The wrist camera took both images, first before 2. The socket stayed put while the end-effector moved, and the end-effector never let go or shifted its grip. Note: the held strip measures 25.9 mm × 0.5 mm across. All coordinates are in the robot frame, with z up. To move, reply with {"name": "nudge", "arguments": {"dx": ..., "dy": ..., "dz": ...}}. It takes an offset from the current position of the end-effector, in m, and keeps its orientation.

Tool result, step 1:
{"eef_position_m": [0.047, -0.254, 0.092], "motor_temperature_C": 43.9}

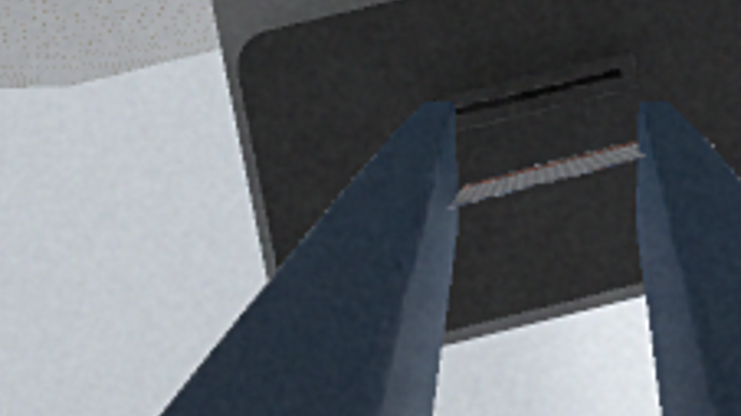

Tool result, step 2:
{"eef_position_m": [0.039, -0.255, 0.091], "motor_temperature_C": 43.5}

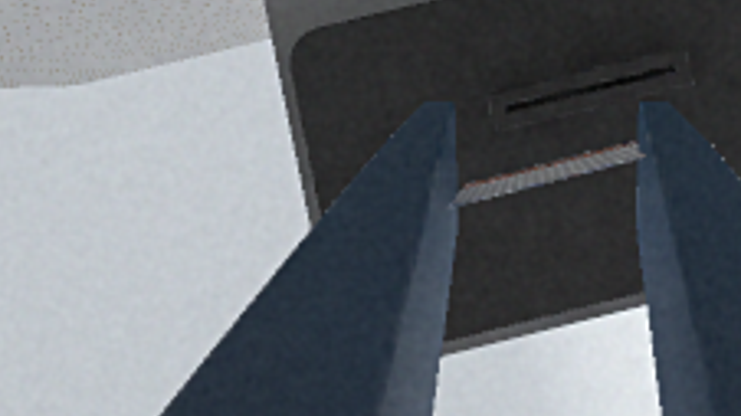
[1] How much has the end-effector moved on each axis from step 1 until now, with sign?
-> [-0.008, -0.001, -0.001]
